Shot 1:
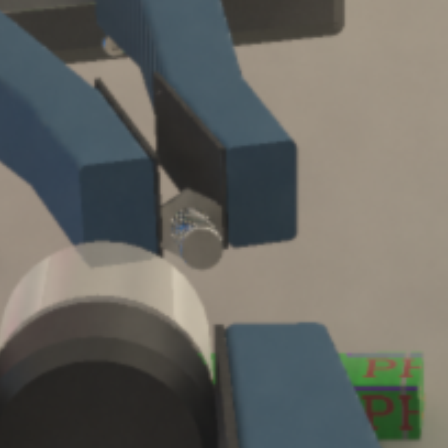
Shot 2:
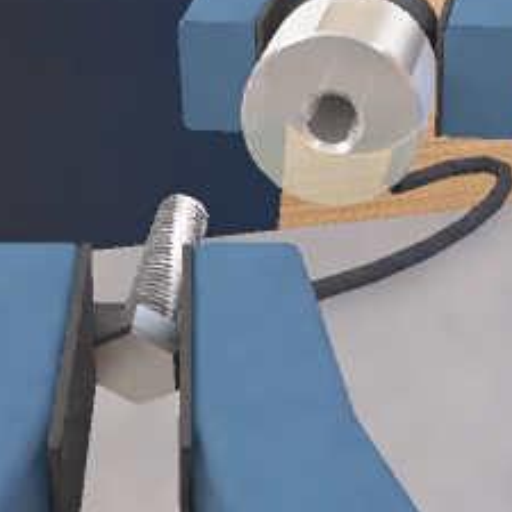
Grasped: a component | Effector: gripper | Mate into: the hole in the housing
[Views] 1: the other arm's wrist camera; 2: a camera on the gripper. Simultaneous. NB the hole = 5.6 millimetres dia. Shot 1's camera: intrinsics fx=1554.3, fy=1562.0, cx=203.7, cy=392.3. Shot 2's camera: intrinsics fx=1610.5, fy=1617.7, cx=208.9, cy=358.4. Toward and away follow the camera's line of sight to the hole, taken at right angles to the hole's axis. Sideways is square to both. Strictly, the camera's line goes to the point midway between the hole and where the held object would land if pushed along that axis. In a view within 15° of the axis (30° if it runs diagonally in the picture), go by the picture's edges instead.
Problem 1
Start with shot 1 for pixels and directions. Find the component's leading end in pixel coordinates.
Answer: (201, 248)

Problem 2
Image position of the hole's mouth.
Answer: (105, 339)

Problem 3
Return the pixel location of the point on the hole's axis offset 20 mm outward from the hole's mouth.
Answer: (110, 269)

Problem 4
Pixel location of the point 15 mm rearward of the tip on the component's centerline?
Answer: (193, 231)

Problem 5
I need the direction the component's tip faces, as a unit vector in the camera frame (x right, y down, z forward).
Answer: [0.07, 0.23, -0.97]

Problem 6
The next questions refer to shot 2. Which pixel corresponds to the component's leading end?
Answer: (182, 215)

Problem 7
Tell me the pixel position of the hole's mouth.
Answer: (330, 121)

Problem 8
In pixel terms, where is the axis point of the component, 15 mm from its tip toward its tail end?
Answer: (152, 313)

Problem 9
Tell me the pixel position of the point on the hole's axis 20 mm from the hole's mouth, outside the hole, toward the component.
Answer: (298, 195)

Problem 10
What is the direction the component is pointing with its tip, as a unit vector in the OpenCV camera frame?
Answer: [0.17, -0.64, 0.75]

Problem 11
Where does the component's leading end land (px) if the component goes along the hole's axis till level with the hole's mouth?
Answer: (239, 117)

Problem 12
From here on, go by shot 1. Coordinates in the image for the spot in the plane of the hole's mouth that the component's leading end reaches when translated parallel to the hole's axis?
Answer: (210, 337)

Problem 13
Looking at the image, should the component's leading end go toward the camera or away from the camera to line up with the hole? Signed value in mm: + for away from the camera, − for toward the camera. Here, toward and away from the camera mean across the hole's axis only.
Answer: 0.2

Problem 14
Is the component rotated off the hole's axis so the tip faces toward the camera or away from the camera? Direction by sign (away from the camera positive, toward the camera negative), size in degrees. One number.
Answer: -11

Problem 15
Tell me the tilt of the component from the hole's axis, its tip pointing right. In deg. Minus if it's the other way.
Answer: 2

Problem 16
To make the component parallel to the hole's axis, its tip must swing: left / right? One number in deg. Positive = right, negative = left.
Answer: -2

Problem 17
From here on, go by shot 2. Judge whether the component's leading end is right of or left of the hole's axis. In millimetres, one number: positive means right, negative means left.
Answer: -9.0

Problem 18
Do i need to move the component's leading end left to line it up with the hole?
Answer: no

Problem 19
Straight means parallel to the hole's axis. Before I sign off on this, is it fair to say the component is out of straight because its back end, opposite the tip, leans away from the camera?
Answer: Yes

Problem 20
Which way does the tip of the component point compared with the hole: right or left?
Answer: Left
